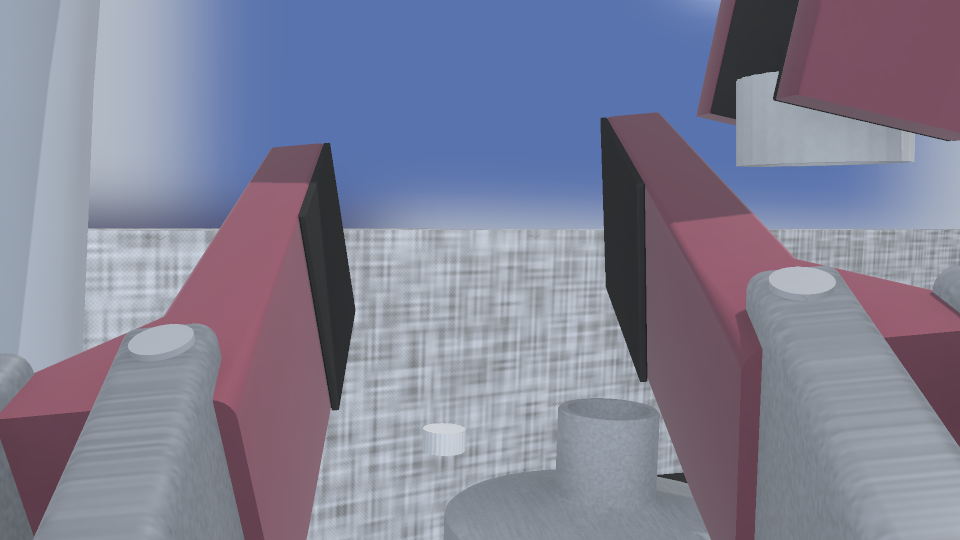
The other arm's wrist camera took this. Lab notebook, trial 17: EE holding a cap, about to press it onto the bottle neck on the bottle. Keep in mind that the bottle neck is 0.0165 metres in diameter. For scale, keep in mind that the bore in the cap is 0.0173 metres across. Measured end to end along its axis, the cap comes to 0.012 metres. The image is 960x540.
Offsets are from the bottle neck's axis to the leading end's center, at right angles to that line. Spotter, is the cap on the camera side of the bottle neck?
Yes

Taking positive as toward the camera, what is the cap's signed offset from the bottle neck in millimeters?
+18 mm

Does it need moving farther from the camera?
Yes.

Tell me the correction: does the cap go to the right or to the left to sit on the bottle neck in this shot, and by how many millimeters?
To the left, 29 millimeters

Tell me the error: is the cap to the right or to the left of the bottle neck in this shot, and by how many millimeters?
To the right, 29 millimeters

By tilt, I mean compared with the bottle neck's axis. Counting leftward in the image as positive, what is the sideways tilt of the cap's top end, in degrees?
3°
